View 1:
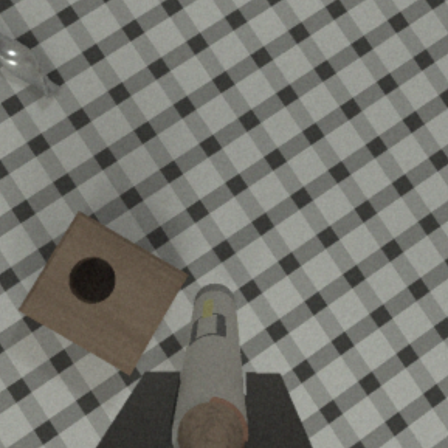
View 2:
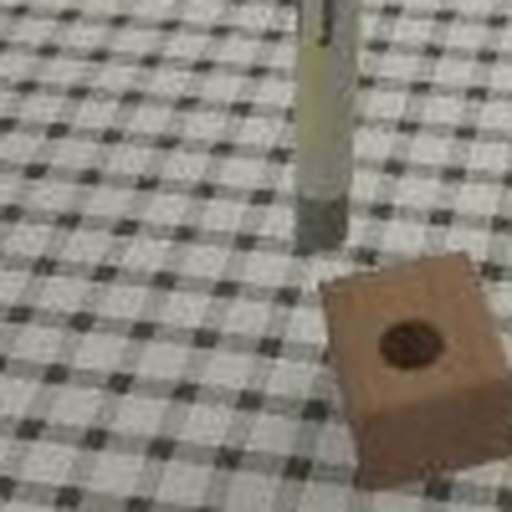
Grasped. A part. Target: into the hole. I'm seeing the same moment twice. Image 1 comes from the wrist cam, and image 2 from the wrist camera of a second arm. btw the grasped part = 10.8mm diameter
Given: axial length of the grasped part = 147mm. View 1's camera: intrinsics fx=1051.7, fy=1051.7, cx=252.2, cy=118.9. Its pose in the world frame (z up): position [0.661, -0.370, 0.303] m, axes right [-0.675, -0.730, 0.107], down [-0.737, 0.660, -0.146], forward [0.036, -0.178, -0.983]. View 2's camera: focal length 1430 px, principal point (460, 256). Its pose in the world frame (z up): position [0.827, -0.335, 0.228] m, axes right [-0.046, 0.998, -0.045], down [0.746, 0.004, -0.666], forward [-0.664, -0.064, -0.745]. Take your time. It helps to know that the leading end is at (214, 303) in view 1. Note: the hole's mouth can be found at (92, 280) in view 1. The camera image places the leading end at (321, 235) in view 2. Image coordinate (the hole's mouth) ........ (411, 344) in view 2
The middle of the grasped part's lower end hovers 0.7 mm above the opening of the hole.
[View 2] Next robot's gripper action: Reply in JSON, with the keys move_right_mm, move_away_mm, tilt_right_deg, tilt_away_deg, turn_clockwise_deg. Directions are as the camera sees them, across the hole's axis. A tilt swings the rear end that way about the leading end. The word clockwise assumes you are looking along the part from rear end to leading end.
{"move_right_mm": 13.7, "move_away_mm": -29.4, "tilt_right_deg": -8, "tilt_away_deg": 0, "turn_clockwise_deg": 0}
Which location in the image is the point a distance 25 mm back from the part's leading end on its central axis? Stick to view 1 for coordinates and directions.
(214, 319)
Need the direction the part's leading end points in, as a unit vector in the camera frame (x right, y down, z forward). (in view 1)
[-0.03, 0.03, 1.00]
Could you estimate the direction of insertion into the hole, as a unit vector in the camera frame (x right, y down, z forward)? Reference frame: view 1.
[-0.11, 0.15, 0.98]
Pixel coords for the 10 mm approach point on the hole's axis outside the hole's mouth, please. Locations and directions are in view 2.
(407, 309)
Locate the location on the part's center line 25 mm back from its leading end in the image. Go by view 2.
(324, 139)
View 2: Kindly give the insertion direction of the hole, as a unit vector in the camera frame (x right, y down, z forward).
[0.05, 0.67, 0.74]
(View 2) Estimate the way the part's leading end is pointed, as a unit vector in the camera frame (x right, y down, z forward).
[-0.09, 0.69, 0.72]
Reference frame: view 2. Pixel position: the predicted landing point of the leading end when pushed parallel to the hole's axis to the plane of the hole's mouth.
(321, 238)
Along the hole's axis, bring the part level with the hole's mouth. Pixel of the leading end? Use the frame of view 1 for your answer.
(214, 303)
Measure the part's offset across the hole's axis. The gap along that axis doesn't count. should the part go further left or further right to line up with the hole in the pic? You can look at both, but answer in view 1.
further left
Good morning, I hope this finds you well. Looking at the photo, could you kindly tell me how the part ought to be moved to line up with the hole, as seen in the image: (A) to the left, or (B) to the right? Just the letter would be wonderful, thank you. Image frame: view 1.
A
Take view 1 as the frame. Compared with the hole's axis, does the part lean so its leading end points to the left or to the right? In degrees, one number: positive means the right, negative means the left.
+4.4
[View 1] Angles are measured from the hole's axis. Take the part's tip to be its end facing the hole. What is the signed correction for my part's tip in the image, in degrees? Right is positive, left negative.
-4.4°
